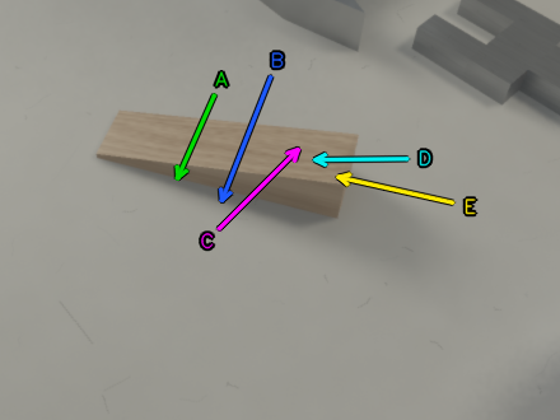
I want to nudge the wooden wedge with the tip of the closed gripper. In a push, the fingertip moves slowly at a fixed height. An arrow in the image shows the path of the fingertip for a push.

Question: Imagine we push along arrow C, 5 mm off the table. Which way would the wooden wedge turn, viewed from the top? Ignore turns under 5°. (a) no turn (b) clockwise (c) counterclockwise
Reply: c
